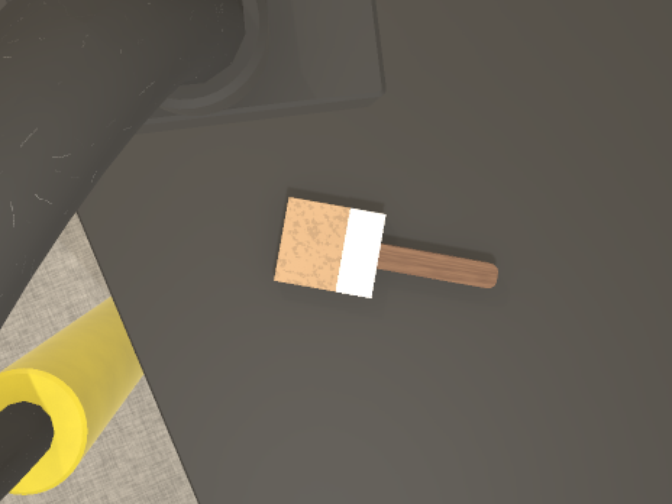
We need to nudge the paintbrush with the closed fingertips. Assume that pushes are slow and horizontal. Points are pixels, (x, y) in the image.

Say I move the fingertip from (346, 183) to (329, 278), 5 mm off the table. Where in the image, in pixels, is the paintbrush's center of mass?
(364, 253)

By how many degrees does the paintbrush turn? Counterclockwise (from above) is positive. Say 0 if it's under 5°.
34
